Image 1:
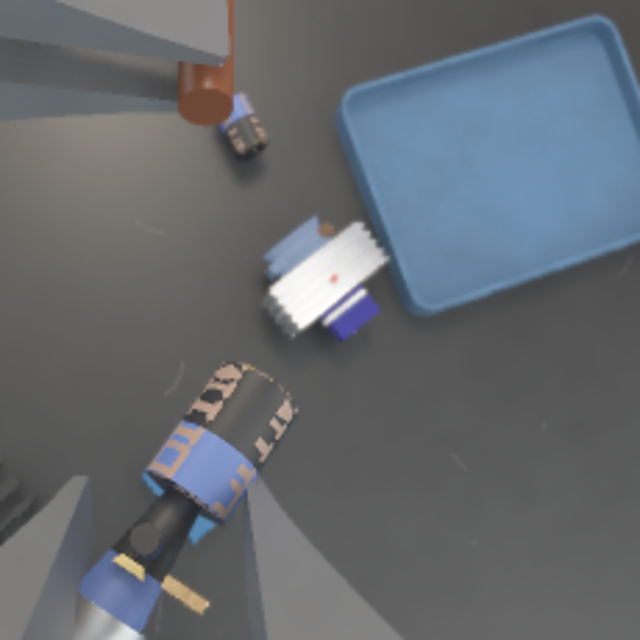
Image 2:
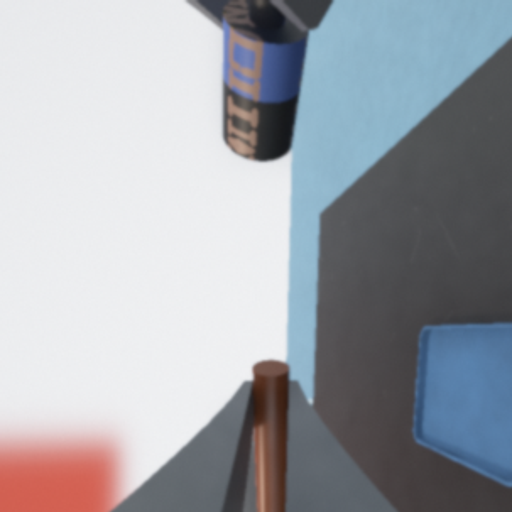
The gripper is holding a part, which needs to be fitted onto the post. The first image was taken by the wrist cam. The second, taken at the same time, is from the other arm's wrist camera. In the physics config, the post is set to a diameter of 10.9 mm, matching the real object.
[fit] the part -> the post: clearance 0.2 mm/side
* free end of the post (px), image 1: (205, 107)
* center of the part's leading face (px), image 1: (259, 390)
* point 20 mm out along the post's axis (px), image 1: (205, 203)
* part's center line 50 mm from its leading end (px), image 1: (100, 619)
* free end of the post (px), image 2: (270, 367)
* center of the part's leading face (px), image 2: (257, 139)
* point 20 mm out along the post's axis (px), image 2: (270, 299)
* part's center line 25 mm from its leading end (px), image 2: (267, 14)
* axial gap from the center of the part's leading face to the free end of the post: 5.66 cm
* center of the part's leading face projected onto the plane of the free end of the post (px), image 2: (262, 353)
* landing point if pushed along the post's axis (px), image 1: (257, 108)

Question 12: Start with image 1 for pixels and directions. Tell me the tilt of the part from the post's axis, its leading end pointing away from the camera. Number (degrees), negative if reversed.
+5

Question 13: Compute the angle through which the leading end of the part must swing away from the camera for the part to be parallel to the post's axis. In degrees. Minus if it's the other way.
-5

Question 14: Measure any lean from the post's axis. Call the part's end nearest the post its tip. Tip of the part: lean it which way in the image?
Left

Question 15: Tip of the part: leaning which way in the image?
Right

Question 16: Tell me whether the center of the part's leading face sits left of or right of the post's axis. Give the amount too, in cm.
right, 1.00 cm

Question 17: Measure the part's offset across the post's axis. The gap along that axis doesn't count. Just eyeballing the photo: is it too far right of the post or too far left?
It's too far right.

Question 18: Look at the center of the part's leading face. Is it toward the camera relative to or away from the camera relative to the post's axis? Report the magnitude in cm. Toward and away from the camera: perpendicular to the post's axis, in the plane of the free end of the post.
away, 0.07 cm

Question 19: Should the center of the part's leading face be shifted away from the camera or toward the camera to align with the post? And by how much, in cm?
toward, 0.07 cm

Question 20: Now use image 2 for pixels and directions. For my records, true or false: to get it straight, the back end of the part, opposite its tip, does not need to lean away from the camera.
False

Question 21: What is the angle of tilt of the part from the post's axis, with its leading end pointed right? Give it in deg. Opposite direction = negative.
-6

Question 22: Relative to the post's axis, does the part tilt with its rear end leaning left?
no
